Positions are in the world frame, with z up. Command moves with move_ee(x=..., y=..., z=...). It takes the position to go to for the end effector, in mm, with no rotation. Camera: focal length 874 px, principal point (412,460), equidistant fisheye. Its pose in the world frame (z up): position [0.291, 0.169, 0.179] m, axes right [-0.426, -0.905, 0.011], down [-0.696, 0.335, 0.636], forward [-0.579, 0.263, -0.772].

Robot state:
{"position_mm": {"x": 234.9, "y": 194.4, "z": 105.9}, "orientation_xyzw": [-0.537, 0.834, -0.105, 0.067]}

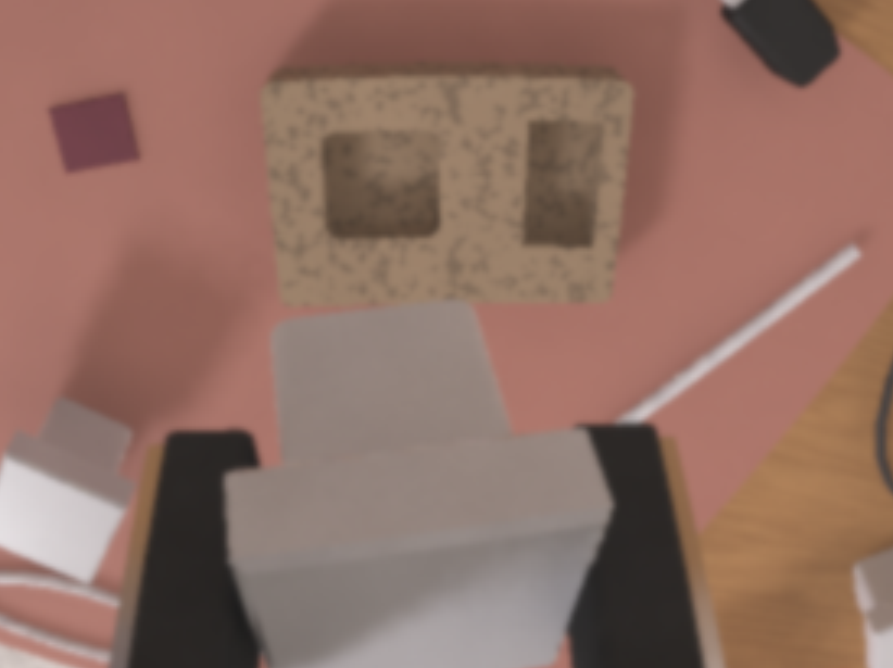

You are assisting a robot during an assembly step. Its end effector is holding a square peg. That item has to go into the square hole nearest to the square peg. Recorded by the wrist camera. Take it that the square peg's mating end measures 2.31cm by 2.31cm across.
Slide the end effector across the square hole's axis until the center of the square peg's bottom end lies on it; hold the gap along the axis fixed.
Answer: move_ee(x=228.3, y=198.5, z=105.9)
